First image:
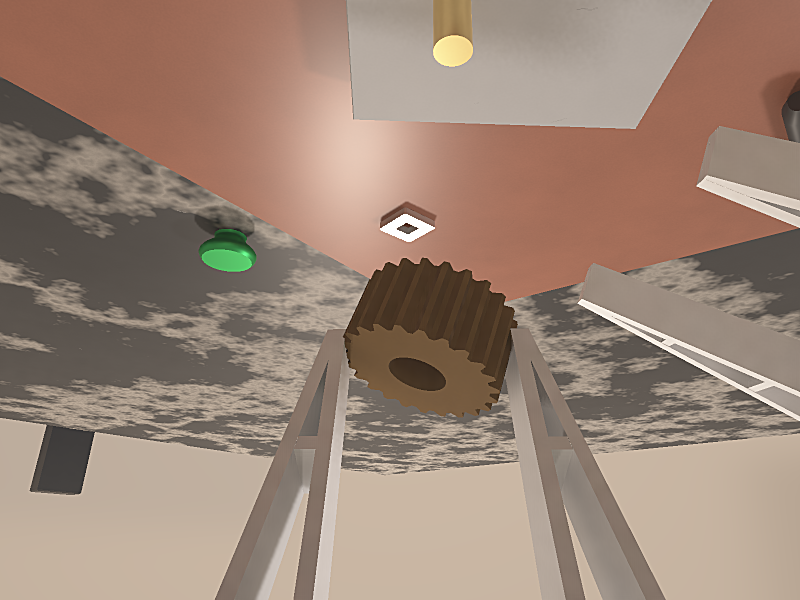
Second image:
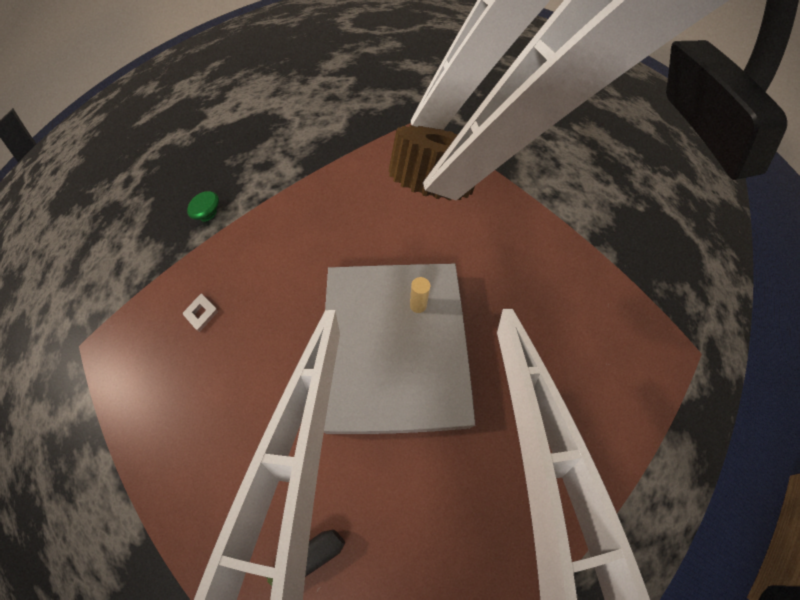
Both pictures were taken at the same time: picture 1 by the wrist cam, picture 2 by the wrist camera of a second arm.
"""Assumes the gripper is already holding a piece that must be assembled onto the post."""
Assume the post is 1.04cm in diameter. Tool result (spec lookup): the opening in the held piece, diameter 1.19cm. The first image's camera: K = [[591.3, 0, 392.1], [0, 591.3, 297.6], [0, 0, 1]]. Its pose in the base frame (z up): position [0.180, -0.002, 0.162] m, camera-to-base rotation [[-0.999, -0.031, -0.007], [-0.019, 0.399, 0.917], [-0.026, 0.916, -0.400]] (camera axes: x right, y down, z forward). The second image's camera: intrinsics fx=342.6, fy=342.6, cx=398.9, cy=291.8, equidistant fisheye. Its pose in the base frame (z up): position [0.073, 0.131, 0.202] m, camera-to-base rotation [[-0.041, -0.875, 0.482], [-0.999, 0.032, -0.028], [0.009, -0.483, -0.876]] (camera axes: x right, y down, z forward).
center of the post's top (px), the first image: (453, 51)
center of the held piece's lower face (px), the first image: (440, 310)
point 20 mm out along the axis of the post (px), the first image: (454, 112)
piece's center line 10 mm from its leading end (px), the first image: (426, 348)
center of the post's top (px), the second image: (420, 285)
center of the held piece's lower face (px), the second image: (431, 179)
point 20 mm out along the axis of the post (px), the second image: (423, 264)
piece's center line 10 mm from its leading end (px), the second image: (437, 155)
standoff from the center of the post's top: 7.31 cm
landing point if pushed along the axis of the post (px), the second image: (420, 279)
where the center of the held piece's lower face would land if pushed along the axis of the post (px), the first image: (438, 51)
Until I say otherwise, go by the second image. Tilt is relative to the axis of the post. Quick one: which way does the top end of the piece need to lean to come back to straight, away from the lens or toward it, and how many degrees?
Toward the lens, 20°
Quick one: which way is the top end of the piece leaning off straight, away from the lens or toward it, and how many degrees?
Away from the lens, 20°
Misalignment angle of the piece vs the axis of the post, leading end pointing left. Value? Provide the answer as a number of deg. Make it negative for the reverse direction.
8
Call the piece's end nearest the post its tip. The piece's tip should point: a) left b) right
b
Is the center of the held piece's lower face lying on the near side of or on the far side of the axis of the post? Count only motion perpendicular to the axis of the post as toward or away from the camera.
far side
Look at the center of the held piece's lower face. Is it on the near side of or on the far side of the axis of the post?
far side
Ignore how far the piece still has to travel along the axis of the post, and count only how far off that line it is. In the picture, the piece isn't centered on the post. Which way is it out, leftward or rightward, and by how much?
Leftward, 0.8 mm
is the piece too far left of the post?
yes
